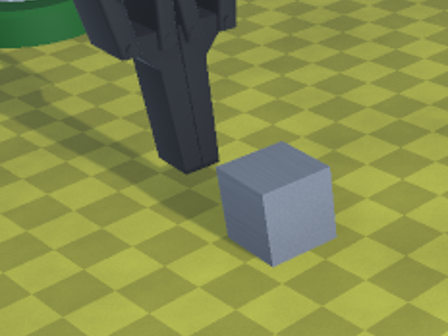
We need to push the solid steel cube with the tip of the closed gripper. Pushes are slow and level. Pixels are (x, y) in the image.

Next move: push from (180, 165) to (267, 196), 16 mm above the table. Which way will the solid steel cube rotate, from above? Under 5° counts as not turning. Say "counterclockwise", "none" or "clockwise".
none
